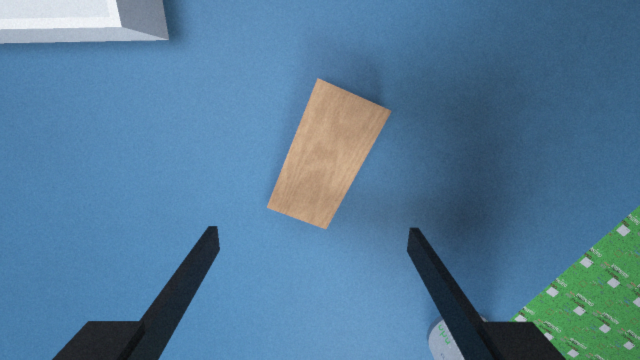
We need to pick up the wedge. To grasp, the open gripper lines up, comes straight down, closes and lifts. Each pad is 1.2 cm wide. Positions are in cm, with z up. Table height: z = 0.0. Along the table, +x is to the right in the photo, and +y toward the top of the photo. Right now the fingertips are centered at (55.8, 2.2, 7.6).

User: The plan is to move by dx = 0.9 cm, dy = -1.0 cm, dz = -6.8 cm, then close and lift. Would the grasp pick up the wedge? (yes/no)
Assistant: no
